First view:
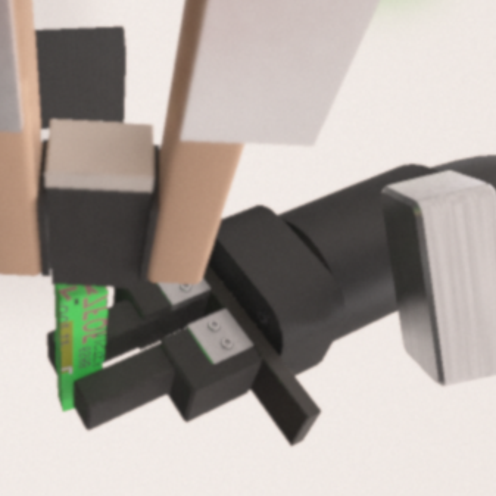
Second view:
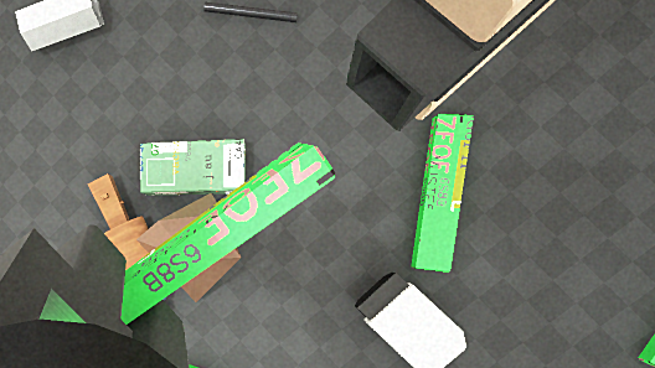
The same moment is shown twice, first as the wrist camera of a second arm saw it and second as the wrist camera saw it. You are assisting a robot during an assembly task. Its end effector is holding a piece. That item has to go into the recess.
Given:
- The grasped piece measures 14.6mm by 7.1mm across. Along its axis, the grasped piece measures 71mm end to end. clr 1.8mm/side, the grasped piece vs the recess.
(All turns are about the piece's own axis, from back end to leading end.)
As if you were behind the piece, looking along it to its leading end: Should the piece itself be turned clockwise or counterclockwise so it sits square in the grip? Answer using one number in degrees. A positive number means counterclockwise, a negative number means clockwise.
-9.3

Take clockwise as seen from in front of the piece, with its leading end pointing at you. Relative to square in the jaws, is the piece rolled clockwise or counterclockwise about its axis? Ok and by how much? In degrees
clockwise, 9.3°
